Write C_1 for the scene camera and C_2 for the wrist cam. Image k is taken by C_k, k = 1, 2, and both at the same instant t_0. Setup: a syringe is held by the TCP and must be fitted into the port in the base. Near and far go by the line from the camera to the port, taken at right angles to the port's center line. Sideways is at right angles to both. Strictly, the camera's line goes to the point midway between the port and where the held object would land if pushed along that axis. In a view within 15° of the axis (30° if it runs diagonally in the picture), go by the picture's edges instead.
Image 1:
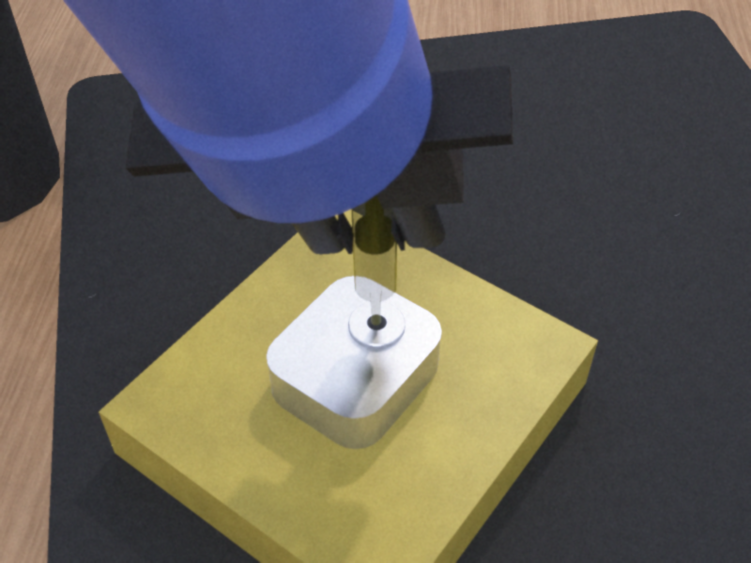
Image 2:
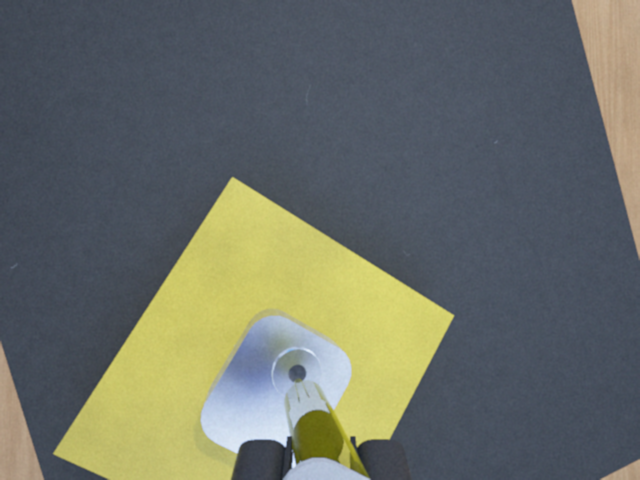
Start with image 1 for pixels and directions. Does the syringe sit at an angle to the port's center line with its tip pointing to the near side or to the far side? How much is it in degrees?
1° to the near side

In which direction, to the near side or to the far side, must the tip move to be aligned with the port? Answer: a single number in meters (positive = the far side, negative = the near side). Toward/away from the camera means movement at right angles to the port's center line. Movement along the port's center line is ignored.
0.0025

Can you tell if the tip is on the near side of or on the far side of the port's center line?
Near side
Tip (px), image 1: x=376, y=321
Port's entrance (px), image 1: x=376, y=322
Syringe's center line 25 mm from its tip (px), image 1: x=375, y=277
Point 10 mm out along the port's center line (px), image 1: x=376, y=305
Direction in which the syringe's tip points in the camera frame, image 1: [0.01, 0.67, 0.74]
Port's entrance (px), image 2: x=297, y=373
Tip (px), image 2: x=298, y=382
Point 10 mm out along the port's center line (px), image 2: x=300, y=382
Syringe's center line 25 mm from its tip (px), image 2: x=306, y=407
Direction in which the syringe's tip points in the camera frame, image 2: [-0.18, 0.04, 0.98]
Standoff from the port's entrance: 0.0035 m
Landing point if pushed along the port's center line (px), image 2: x=297, y=379
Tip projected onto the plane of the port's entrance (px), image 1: x=376, y=327

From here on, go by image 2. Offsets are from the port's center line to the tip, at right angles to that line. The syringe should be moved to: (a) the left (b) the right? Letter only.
b

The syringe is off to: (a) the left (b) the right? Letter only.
a
